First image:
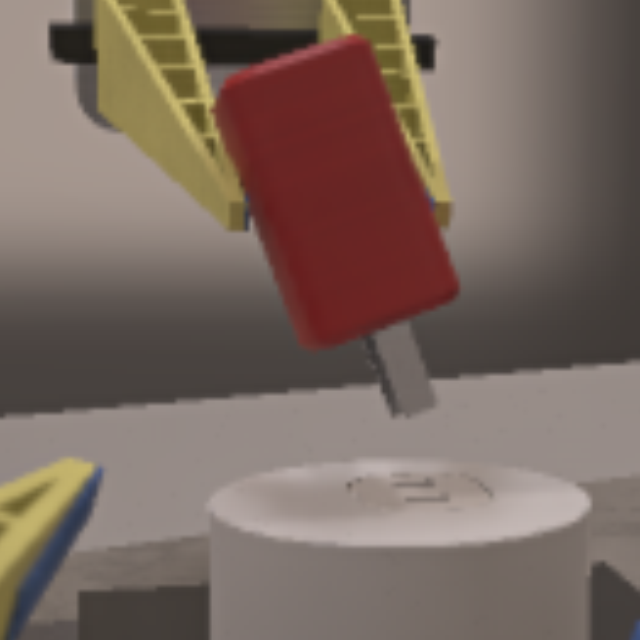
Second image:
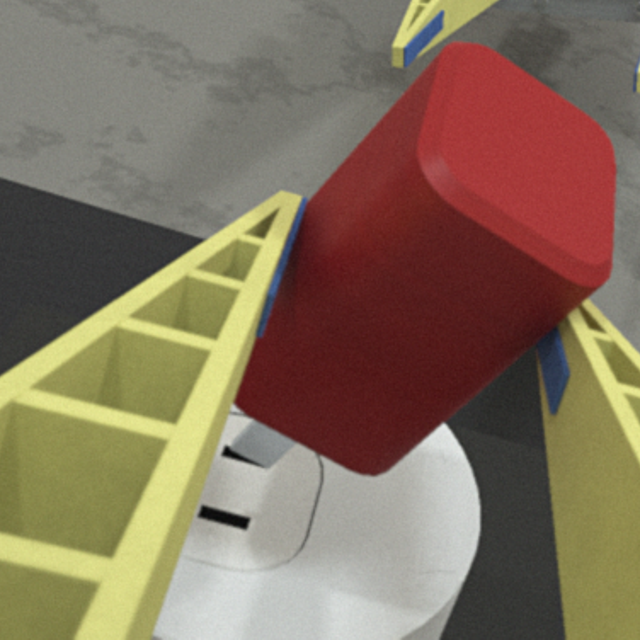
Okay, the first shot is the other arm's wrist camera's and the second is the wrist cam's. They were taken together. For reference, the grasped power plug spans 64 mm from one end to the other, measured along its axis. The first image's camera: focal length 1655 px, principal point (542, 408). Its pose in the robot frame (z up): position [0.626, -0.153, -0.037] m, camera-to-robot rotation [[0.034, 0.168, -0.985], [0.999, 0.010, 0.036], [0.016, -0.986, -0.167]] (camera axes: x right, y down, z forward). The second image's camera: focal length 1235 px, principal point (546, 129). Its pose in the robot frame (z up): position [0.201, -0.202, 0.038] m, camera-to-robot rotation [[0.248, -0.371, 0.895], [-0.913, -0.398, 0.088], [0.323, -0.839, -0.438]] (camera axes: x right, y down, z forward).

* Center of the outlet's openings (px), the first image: (420, 490)
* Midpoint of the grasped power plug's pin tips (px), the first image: (414, 412)
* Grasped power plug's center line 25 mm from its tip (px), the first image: (364, 279)
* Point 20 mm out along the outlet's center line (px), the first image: (420, 380)
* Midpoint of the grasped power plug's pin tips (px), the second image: (261, 420)
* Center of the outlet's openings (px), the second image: (235, 486)
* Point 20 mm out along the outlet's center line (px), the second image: (265, 385)
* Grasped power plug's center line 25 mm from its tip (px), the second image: (355, 327)
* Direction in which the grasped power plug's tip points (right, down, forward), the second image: [-0.61, 0.61, 0.50]
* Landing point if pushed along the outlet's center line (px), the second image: (240, 491)
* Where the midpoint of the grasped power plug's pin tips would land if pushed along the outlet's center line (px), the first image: (414, 489)
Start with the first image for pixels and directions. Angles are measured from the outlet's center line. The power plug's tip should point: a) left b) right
a
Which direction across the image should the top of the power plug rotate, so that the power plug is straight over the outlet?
Right
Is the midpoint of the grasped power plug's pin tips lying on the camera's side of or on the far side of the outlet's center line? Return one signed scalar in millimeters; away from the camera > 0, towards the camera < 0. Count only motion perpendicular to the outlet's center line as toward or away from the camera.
0.5
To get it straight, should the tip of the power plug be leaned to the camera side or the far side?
Lean it 5° to the far side.
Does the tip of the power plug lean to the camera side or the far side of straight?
It leans to the camera side, by 5°.
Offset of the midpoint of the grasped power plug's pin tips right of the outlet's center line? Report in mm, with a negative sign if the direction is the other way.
-1.0
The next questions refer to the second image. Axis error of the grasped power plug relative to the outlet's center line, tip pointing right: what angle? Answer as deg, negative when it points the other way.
-19
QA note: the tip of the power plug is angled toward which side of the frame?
Left
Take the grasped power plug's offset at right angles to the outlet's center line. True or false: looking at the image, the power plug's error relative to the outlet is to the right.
True
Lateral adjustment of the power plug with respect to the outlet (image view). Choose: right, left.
Left
